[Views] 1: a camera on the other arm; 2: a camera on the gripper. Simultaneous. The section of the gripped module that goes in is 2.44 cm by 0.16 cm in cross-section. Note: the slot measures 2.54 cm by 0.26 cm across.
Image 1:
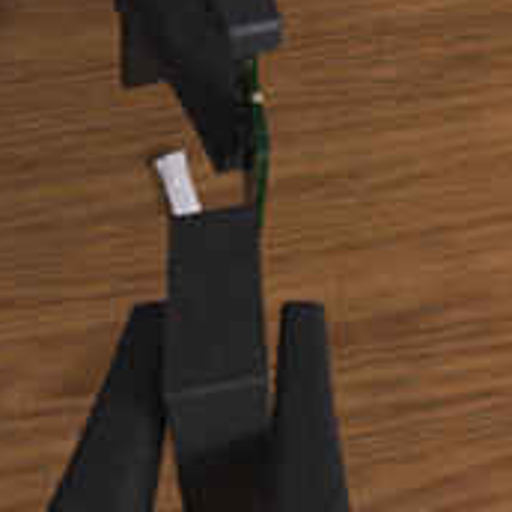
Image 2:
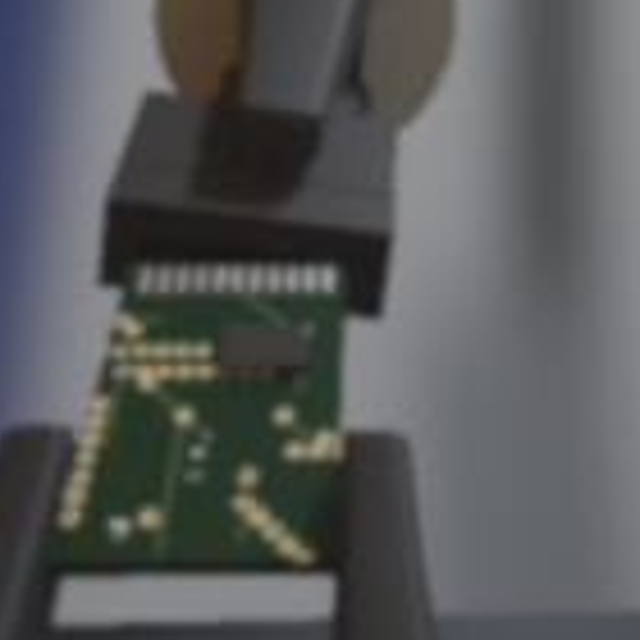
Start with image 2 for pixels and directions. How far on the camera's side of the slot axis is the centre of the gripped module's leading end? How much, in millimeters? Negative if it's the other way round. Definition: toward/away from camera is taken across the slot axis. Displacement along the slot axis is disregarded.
6.1
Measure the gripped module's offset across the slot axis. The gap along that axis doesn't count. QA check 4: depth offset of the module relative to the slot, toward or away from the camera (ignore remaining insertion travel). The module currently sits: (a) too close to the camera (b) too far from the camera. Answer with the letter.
a
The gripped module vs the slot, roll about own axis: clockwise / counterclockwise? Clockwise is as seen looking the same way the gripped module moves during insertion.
Counterclockwise
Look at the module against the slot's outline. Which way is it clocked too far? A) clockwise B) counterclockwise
B
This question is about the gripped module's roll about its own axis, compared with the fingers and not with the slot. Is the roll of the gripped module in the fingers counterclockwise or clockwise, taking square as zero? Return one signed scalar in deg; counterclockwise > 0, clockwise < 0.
0.0
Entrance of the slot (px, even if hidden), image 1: x=221, y=286
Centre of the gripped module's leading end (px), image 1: x=258, y=223
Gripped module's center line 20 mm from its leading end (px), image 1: x=249, y=125
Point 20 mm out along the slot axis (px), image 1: x=218, y=176
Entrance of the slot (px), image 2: x=244, y=260
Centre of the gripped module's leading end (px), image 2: x=237, y=272
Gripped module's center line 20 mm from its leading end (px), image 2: x=215, y=417
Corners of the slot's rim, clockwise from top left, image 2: x=141, y=237, x=350, y=263, x=347, y=282, x=139, y=256
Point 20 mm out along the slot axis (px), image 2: x=219, y=388
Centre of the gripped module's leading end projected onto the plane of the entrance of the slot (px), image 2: x=249, y=215
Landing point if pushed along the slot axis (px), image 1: x=262, y=280
